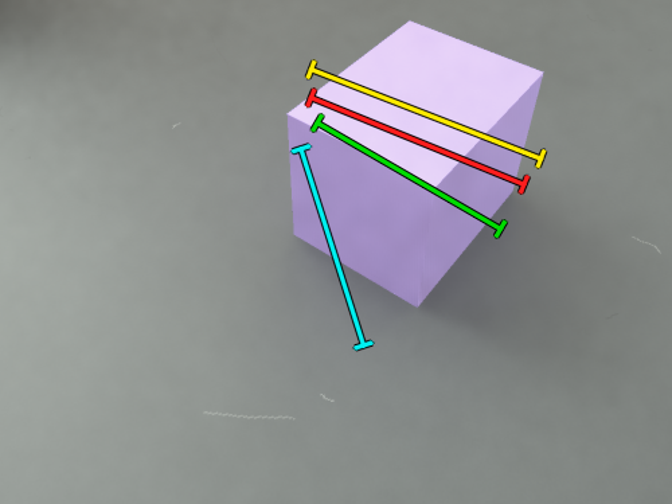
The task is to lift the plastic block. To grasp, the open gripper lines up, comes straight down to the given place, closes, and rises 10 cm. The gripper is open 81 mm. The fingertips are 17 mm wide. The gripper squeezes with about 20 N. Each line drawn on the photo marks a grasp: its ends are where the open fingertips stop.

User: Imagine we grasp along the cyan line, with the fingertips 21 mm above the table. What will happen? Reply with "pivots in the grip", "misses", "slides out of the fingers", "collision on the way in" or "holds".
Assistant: slides out of the fingers
